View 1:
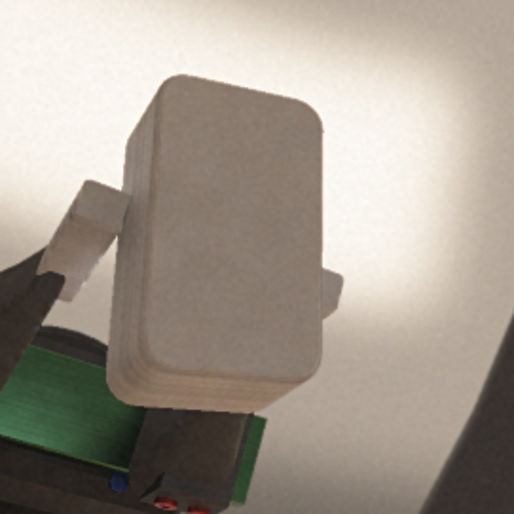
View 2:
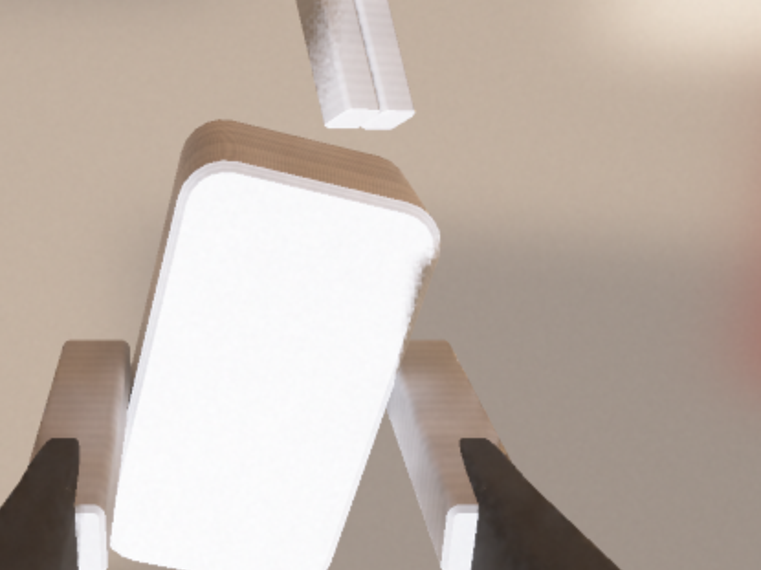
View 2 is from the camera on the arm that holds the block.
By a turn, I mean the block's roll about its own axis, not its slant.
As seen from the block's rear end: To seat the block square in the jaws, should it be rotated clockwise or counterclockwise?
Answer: counterclockwise
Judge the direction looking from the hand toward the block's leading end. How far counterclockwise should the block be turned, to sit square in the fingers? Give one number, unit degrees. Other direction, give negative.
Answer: 14
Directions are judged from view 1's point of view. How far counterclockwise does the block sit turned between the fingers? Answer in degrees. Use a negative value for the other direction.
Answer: 14
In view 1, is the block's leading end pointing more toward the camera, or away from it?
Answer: toward
